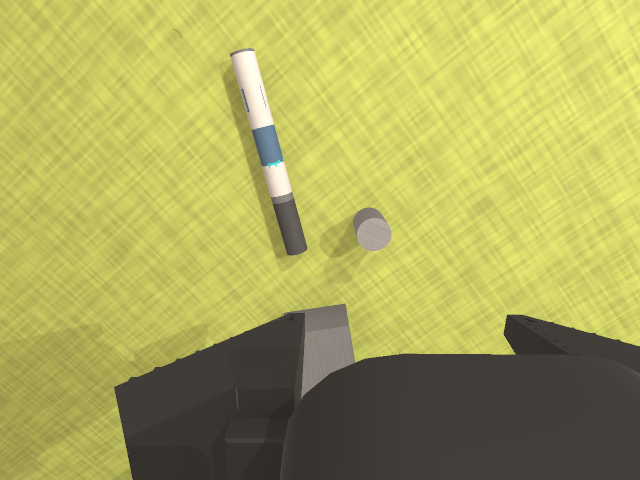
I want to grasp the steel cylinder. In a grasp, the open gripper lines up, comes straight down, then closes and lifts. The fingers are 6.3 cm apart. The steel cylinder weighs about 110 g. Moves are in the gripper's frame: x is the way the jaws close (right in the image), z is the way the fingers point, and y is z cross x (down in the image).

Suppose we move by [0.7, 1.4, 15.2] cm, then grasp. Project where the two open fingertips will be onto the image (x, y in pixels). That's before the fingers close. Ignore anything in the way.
[324, 230] and [411, 231]

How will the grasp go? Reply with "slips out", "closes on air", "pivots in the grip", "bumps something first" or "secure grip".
secure grip

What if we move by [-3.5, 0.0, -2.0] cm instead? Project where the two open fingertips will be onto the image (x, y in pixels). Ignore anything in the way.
[169, 361] and [407, 362]

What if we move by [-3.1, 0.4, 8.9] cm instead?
[255, 244] and [370, 245]

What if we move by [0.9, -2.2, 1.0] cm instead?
[332, 248] and [528, 249]

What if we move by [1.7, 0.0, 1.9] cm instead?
[354, 296] and [527, 297]
